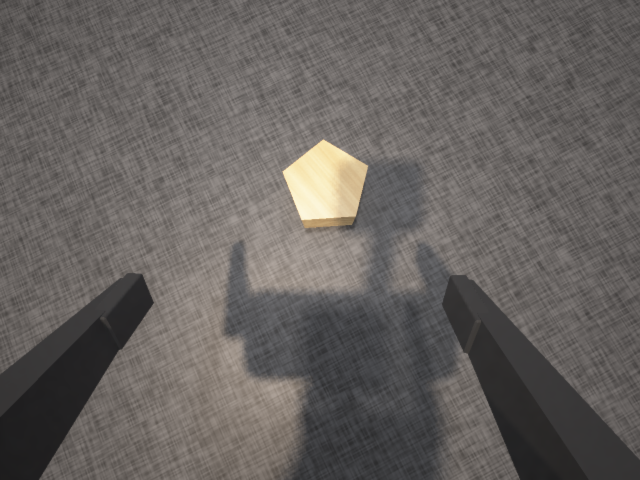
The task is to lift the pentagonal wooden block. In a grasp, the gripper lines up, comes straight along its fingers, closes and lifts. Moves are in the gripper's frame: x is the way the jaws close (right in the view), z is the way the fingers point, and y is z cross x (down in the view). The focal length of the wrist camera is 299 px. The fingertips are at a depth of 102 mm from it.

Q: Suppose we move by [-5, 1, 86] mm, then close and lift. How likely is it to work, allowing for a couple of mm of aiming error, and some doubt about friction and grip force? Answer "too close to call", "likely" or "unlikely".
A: likely
